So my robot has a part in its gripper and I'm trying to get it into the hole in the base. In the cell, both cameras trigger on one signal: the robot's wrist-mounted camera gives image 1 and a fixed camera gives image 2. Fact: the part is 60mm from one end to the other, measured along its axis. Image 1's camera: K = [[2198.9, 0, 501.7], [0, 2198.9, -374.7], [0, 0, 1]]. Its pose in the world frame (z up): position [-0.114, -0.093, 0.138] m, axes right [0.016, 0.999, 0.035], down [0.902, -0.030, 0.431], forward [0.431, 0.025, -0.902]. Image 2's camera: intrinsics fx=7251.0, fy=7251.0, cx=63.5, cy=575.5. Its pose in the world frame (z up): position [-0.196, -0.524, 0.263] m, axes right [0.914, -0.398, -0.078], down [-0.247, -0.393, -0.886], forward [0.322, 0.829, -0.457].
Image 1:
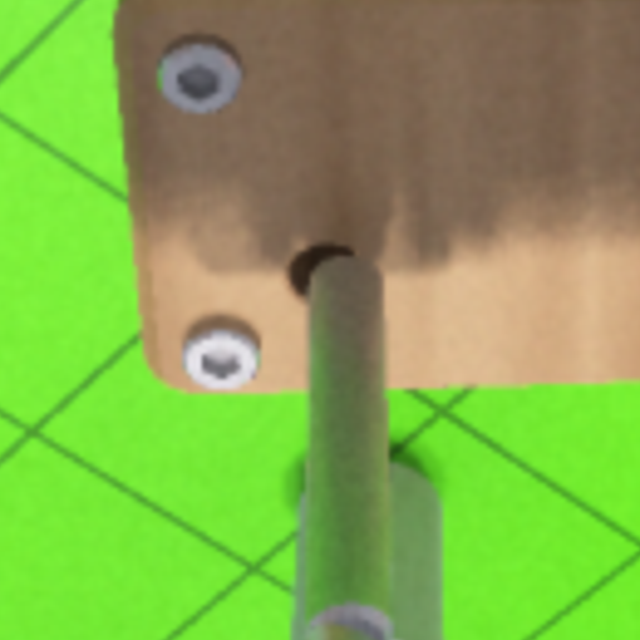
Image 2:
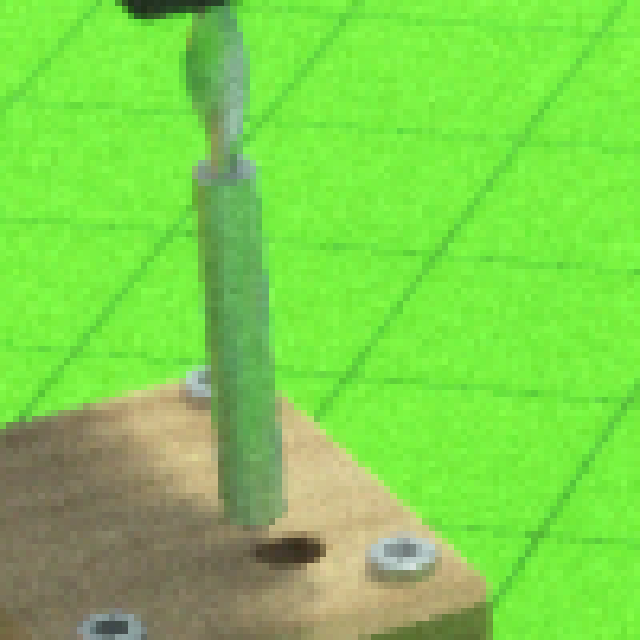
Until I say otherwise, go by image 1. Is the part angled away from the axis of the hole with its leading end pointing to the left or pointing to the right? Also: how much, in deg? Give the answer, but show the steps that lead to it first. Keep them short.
Leading end at [346, 279]
20 mm back along its center line: [348, 532]
If it were straight, that would be at [336, 532]
The difference has a component of 12.3 px to the right
At about 18.17 px/mm, that's 12.3 / 18.17 = 0.7 mm
Its back end leans asin(0.7 / 20) = 2° that way, so its leading end points to the left
Answer: 2° left

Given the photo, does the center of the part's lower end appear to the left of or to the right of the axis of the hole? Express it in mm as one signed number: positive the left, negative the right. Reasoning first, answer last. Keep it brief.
Leading end at [346, 279], hole at [326, 276]
Gap along the axis ≈ 2.4 mm
Pushed straight in, it lands at [347, 252]
Its miss has a component of 20.4 px to the right
Scale that way ≈ 15.54 px/mm
Offset = 20.4 / 15.54 = 1.3 mm
Answer: -1.3

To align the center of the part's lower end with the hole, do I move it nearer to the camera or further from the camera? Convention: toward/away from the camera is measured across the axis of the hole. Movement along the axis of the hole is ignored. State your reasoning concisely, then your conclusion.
Image 1: leading end at [346, 279], hole at [326, 276]
Image 2: leading end at [254, 517], hole at [289, 549]
Let g be the gap along the axis, d the offset away from image 1's camera, and s the offset to the right in image 1
s ≈ 1.3 mm
In image 1 it looks 0.1 mm out along the axis: 0.67 g + 0.74 d = 0.1
In image 2 it looks -2.4 mm across the axis (right is positive): 0.95 d - 0.32 s = -2.4
Solving: g = 2.5 mm, d = -2.1 mm
Answer: Further

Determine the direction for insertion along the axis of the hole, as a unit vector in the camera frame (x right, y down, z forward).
[-0.04, -0.43, 0.90]

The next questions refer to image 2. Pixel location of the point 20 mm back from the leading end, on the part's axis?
[232, 259]

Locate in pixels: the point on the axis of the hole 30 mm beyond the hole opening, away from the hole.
[262, 165]

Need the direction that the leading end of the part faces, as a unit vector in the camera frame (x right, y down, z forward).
[0.09, 0.90, 0.43]

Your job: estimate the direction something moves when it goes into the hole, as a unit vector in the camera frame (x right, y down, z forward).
[0.08, 0.89, 0.46]

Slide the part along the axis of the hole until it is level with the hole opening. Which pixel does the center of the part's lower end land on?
[256, 548]
